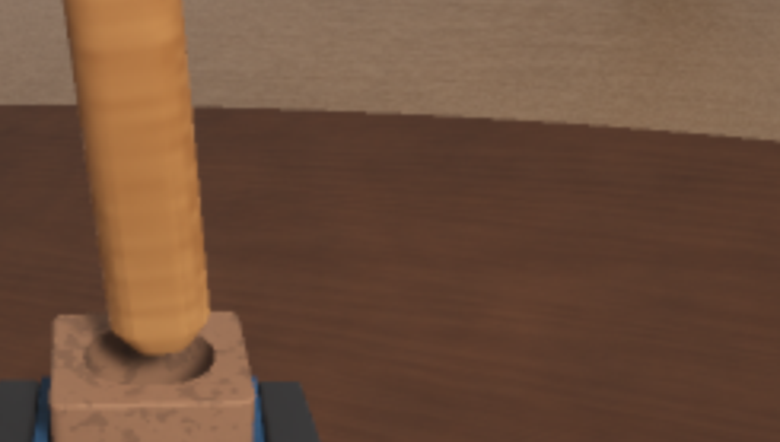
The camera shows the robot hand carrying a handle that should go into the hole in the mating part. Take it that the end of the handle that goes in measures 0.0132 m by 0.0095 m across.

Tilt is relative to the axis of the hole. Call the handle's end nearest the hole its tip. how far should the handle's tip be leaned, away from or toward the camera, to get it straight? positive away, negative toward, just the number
-5°

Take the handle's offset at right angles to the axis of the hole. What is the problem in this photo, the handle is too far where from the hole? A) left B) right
B

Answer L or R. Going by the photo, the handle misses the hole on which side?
R

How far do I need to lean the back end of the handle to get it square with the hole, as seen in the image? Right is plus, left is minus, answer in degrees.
6°
